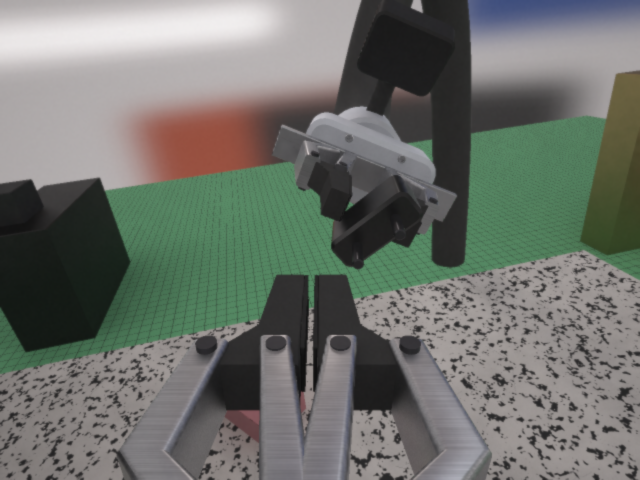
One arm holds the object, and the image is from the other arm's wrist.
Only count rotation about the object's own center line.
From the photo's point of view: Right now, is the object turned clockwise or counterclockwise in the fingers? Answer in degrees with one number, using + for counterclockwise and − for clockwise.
-28
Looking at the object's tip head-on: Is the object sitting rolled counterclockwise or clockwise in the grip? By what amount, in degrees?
28° clockwise
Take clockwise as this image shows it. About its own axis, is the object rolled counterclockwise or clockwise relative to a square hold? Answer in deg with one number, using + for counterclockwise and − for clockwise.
-28
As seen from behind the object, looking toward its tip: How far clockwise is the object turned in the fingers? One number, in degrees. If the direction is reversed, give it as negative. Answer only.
-28
